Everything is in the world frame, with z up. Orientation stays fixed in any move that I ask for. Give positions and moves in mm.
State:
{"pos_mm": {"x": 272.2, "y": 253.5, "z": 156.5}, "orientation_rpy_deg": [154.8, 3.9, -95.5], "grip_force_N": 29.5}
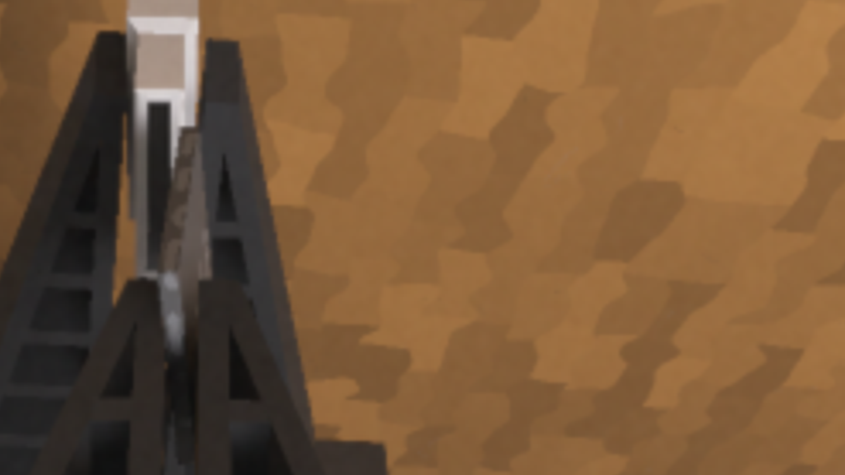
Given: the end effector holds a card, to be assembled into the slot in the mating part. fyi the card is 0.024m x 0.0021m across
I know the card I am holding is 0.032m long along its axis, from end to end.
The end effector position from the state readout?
{"x": 272.2, "y": 253.5, "z": 156.5}
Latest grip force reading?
29.5 N
